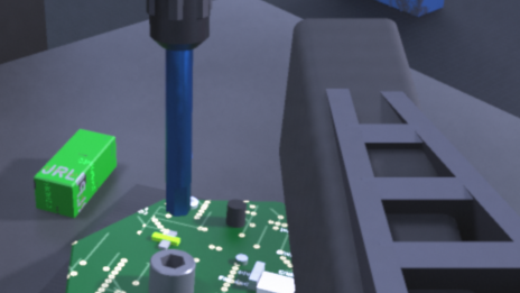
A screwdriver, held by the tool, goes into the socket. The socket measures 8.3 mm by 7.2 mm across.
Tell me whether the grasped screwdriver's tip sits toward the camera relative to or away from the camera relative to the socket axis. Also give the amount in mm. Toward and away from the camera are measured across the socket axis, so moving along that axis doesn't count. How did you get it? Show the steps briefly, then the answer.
Leading end at (178, 211), socket at (172, 261)
Gap along the axis ≈ 17.6 mm
Pushed straight in, it lands at (175, 262)
Its miss has a component of 1.4 px toward the camera
Scale that way ≈ 1.83 px/mm
Offset = 1.4 / 1.83 = 0.8 mm
Answer: Toward, 0.8 mm
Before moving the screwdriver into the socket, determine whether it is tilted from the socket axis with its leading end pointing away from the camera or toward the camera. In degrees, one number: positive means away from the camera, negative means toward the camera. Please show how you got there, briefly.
Leading end at (178, 211)
50 mm back along its center line: (179, 54)
If it were straight, that would be at (188, 53)
The difference has a component of 1.4 px toward the camera
At about 1.1 px/mm, that's 1.4 / 1.1 = 1.3 mm
Its rear end leans asin(1.3 / 50) = 1° that way, so its leading end points away from the camera
Answer: 1
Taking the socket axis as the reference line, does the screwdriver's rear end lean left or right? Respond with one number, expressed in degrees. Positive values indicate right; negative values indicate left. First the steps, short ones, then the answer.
Leading end at (178, 211)
50 mm back along its center line: (179, 54)
If it were straight, that would be at (188, 53)
The difference has a component of 8.8 px left
At about 3.54 px/mm, that's 8.8 / 3.54 = 2.5 mm
Its rear end leans asin(2.5 / 50) = 3° that way, so its leading end points right
Answer: -3
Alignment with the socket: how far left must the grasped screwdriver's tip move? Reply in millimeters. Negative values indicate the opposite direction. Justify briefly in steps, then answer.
Leading end at (178, 211), socket at (172, 261)
Gap along the axis ≈ 17.6 mm
Pushed straight in, it lands at (175, 262)
Its miss has a component of 2.4 px right
Scale that way ≈ 3.25 px/mm
Offset = 2.4 / 3.25 = 0.7 mm
Answer: 0.7
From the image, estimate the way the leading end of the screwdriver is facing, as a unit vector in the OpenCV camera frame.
[-0.01, 0.95, 0.30]
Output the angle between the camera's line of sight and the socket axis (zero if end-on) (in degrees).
57 deg
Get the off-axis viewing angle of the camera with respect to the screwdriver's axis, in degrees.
59 deg
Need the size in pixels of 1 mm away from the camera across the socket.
1.8
